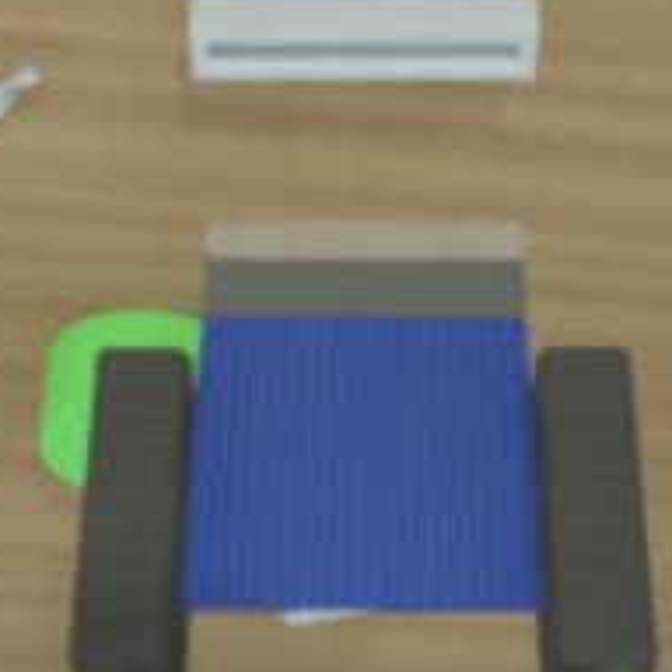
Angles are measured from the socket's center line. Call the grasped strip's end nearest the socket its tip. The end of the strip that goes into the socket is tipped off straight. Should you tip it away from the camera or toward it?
toward
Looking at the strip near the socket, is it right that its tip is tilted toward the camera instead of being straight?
No
